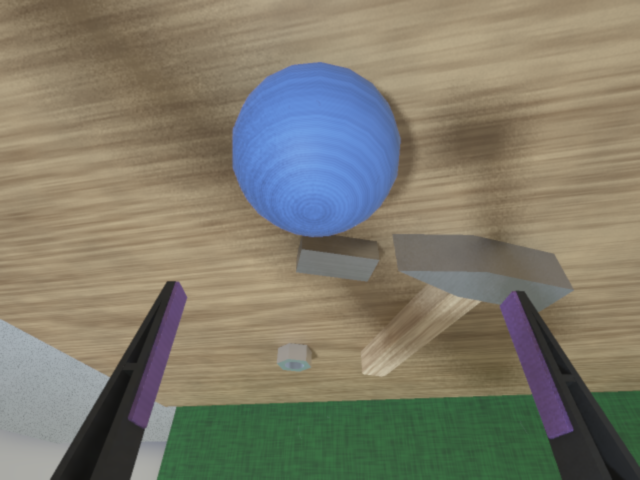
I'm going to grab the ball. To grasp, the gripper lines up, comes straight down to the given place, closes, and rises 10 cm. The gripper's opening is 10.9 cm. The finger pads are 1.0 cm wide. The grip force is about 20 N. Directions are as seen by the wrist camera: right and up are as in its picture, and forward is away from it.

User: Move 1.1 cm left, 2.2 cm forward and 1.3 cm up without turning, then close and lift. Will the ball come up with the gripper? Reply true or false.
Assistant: false

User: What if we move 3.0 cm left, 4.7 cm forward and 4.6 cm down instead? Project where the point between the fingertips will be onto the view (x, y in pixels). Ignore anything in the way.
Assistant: (274, 375)

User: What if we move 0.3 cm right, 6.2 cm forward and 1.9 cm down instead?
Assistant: (341, 311)

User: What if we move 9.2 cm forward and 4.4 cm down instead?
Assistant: (333, 341)

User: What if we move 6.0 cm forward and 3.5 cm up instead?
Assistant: (336, 207)
